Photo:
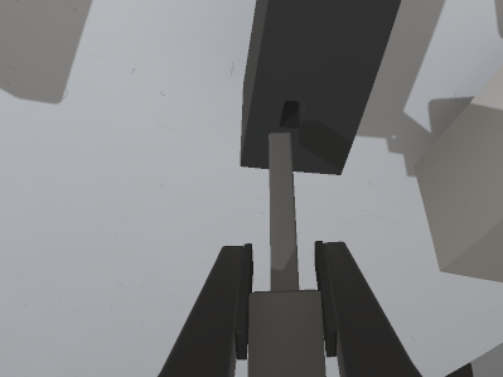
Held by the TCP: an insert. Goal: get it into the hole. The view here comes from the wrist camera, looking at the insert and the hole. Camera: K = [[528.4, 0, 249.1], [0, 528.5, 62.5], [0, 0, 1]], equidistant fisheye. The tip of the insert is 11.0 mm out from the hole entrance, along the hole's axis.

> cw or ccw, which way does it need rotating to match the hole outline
cw
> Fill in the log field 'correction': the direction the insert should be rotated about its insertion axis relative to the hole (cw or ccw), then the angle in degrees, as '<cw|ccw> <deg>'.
cw 11
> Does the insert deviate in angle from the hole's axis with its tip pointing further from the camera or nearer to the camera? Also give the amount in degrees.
0°
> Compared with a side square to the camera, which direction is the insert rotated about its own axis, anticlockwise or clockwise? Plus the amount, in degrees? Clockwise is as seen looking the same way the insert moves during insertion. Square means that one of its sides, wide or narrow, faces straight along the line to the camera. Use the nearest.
0°
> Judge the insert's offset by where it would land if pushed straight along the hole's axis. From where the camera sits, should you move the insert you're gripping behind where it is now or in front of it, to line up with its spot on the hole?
Behind
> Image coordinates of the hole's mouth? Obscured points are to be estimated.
[292, 115]
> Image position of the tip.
[280, 146]
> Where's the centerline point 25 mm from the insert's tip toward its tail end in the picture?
[283, 237]
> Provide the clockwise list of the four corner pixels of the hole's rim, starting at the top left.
[284, 100], [307, 102], [300, 129], [278, 127]
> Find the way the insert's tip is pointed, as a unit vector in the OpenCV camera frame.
[0.02, -0.60, 0.80]
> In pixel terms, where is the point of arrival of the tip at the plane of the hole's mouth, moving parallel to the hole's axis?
[279, 113]
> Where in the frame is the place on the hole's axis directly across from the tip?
[294, 147]
